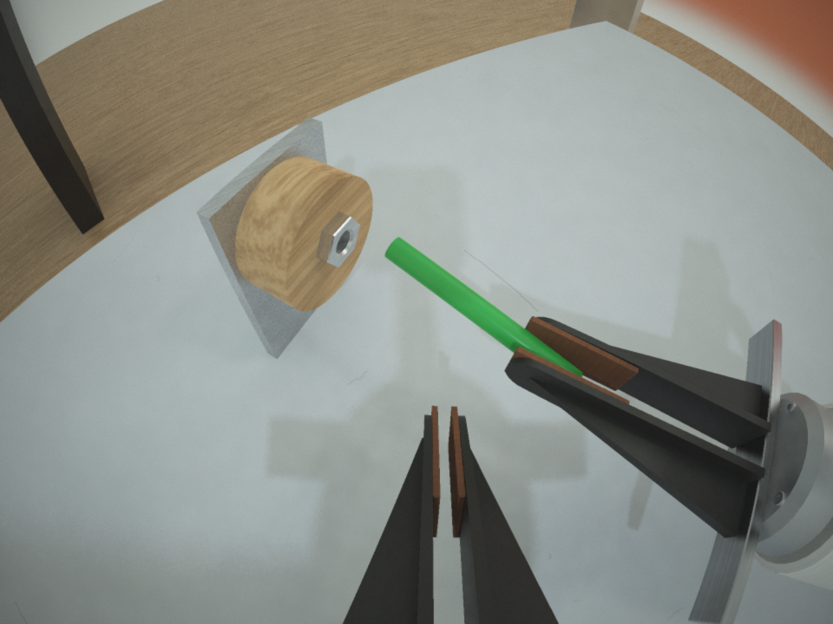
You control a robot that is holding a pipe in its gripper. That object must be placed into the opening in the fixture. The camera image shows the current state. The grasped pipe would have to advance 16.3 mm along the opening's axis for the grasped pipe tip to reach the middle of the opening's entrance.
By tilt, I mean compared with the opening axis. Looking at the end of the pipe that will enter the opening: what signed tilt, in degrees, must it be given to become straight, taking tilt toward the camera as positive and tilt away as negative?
-3°
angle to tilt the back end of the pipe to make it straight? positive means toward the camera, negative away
+3°
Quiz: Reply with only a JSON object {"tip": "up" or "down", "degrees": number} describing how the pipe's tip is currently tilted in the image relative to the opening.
{"tip": "up", "degrees": 11}
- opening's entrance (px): (344, 243)
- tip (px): (392, 247)
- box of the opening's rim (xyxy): [337, 231, 352, 254]
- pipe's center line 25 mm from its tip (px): (452, 290)
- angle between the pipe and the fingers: 11°
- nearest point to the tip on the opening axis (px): (384, 261)
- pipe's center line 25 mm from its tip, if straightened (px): (459, 278)
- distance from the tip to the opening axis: 5.7 mm
